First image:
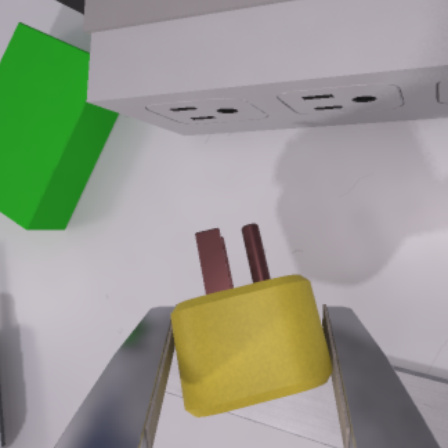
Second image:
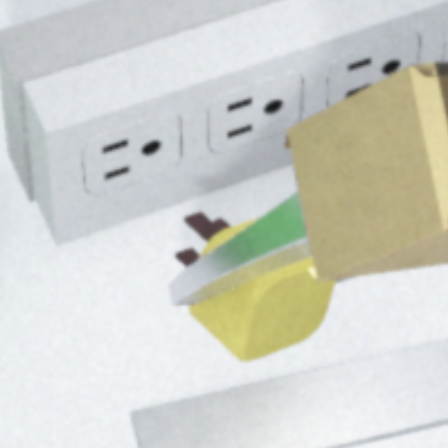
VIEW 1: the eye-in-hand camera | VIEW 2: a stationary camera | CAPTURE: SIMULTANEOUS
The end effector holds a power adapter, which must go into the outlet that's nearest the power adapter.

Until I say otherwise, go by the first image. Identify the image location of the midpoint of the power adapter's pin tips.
(228, 230)

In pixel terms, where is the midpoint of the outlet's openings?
(209, 112)

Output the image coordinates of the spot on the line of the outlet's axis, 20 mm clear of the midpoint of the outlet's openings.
(207, 180)

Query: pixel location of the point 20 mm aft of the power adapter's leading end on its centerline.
(244, 306)

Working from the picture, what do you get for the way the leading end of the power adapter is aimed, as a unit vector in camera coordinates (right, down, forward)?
[-0.23, -0.90, 0.38]

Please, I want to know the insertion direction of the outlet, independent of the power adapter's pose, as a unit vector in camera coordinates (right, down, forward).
[0.00, -0.98, 0.20]

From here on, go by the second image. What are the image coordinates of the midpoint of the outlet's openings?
(132, 154)

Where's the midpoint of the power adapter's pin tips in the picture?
(200, 228)

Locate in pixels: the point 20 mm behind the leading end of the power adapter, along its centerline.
(244, 268)

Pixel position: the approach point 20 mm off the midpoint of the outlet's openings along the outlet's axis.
(157, 205)

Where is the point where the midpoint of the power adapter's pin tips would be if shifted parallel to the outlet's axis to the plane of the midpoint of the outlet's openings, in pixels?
(156, 141)

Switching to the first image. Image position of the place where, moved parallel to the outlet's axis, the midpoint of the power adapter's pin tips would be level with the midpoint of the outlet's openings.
(229, 108)

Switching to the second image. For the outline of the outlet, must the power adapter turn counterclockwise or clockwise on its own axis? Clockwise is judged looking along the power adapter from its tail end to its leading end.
Counterclockwise

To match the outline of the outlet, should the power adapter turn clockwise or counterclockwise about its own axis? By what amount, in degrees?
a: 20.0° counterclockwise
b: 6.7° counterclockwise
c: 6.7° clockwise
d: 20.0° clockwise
a

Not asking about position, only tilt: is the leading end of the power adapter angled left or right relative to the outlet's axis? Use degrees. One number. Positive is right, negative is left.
-17.3

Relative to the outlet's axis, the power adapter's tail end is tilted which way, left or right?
Right

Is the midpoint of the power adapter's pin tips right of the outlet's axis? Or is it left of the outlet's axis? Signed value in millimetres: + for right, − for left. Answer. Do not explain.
7.8
